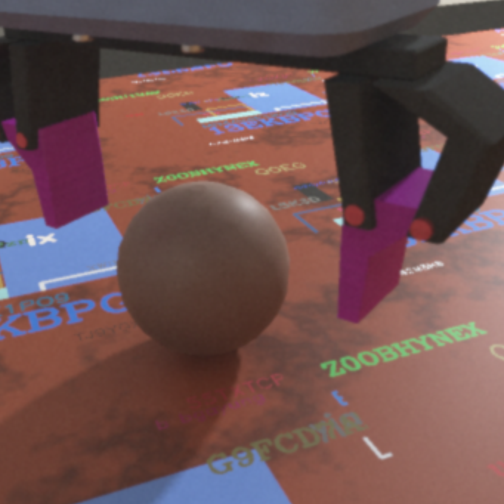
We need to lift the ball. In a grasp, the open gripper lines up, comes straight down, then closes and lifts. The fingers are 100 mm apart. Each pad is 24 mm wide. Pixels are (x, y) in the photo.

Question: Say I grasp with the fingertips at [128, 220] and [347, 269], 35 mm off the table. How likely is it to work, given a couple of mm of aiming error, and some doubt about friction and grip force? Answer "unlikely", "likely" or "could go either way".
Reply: likely
